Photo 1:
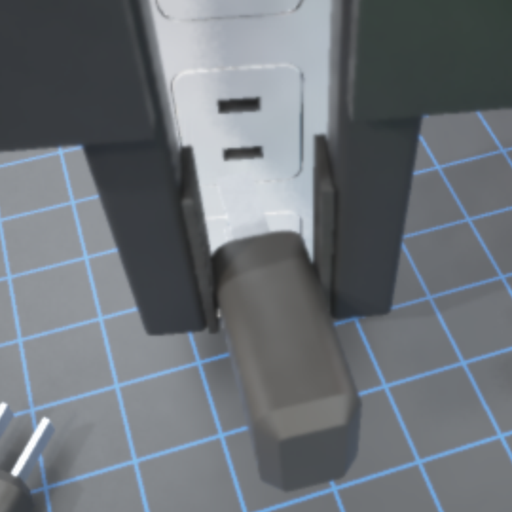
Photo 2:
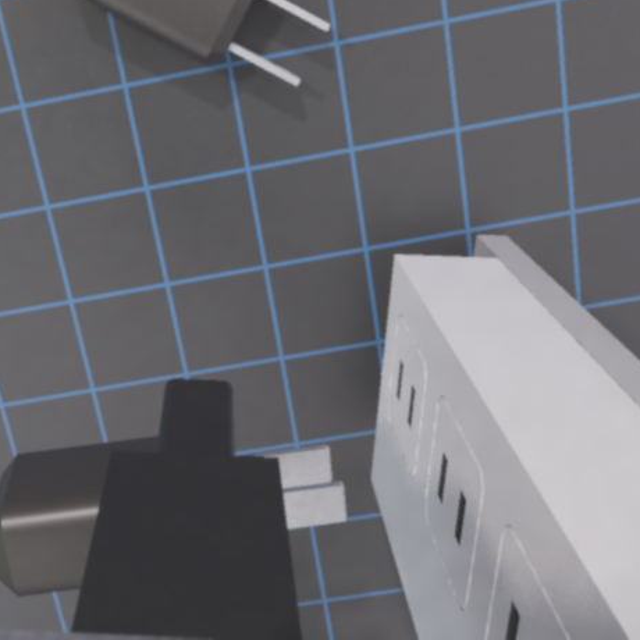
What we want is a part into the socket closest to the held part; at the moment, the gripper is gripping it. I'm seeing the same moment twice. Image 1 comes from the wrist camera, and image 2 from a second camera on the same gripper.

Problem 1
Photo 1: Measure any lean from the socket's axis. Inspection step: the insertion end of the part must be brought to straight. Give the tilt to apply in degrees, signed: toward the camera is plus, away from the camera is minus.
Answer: 4°
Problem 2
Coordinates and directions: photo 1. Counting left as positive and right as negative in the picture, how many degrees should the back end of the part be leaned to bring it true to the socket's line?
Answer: 9°
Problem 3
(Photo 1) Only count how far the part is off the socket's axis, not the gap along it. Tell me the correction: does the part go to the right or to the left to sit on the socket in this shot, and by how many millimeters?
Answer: To the right, 2.0 millimeters
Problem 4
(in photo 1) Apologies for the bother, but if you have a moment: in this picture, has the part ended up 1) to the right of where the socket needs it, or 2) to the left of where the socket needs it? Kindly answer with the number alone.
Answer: 2
